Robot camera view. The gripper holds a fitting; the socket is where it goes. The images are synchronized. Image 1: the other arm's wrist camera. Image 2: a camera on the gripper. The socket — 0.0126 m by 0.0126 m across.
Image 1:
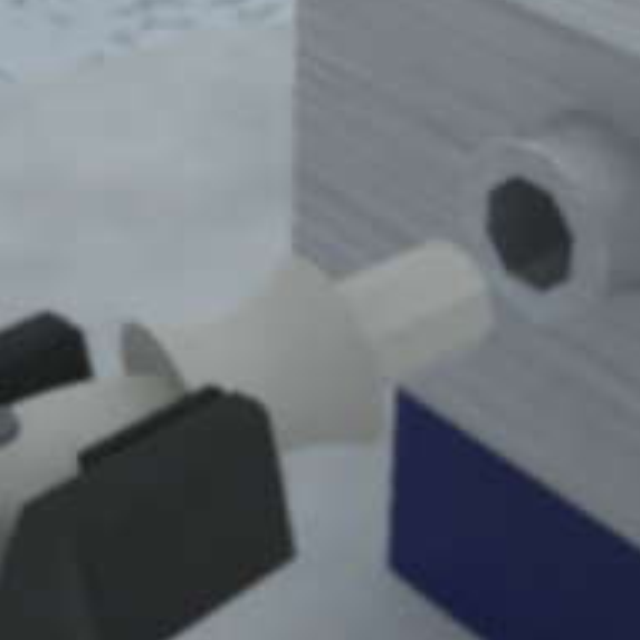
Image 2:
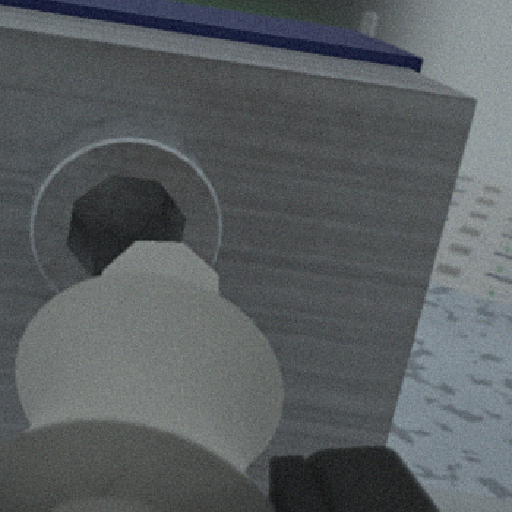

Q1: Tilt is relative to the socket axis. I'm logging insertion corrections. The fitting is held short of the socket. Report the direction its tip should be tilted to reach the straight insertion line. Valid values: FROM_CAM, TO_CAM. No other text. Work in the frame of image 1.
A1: FROM_CAM

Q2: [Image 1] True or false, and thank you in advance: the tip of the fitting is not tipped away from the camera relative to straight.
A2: True

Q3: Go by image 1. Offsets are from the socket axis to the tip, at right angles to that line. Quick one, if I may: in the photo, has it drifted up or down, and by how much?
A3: Down, 2.6 mm

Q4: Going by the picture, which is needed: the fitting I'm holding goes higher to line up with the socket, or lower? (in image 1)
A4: higher

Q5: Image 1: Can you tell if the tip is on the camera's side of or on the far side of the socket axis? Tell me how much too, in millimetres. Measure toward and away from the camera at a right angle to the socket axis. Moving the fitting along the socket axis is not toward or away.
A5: 1.5 mm to the camera's side

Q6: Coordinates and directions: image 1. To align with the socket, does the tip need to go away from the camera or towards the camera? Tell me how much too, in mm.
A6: 1.5 mm away
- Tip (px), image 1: [465, 289]
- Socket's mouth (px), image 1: [528, 234]
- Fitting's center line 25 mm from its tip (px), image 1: [254, 383]
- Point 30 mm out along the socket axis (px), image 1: [311, 330]
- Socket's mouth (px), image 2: [126, 231]
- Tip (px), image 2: [162, 286]
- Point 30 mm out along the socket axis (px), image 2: [154, 364]
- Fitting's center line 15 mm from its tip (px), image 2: [147, 377]
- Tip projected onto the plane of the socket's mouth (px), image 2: [150, 243]
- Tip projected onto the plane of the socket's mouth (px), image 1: [547, 252]

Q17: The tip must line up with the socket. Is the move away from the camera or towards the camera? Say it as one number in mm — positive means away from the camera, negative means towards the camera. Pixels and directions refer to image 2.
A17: -2.0

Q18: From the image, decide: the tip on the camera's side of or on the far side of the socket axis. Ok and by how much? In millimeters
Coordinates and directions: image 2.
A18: 2.0 mm to the far side
